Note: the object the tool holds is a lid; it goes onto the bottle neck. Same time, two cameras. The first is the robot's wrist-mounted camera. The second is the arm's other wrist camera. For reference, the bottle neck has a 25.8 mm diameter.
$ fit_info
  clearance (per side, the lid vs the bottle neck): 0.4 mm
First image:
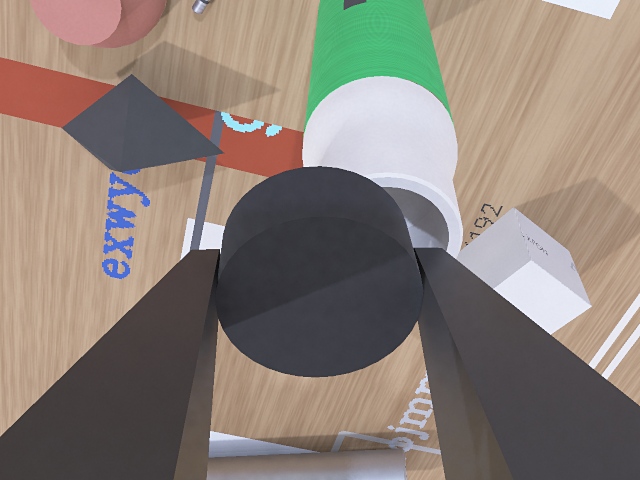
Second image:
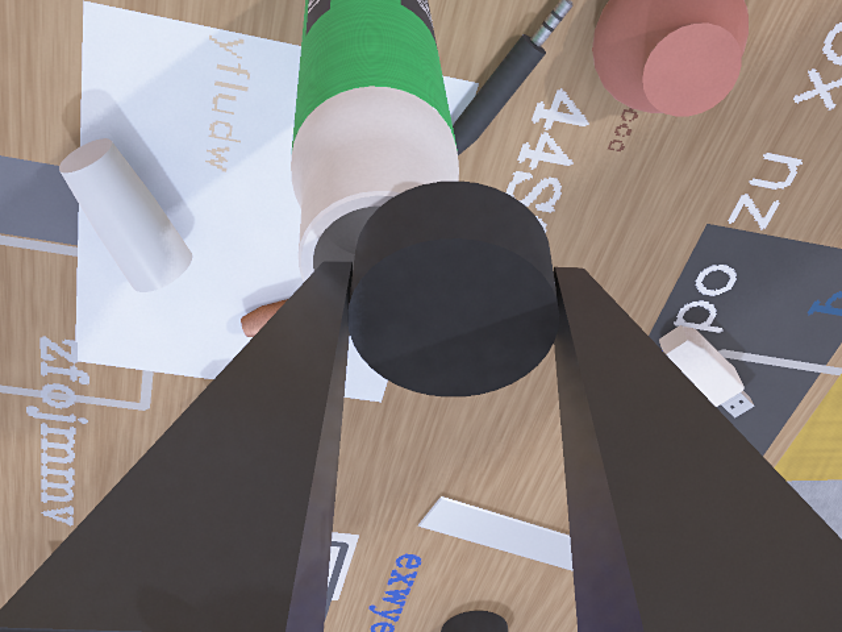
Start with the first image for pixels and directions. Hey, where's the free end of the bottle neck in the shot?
[384, 240]
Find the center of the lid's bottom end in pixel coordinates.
[315, 247]
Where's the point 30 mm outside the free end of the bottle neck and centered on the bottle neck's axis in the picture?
[393, 378]
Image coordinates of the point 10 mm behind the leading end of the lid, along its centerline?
[318, 285]
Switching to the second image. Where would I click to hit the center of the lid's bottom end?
[452, 262]
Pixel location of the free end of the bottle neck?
[379, 262]
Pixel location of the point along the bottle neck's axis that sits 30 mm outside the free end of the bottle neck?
[386, 394]
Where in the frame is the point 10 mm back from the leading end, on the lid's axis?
[452, 304]
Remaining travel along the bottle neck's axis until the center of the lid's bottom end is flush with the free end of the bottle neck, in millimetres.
1.5 mm
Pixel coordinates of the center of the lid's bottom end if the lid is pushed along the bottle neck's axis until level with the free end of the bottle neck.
[451, 257]
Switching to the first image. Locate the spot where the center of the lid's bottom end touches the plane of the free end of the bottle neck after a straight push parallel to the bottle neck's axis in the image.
[316, 241]
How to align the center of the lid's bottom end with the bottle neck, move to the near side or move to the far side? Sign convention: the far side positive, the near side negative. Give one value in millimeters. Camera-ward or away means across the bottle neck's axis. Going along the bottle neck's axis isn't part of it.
-0.3
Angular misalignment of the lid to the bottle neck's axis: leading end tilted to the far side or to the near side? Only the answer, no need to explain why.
far side
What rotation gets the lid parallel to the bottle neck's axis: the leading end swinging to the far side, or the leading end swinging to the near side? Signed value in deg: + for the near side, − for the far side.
2
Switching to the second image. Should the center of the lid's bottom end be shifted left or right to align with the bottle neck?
left
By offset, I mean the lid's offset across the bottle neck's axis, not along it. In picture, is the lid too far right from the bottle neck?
Yes
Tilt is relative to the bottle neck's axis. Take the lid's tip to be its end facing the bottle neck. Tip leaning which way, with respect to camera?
Toward the camera.
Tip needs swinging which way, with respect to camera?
Away from the camera.
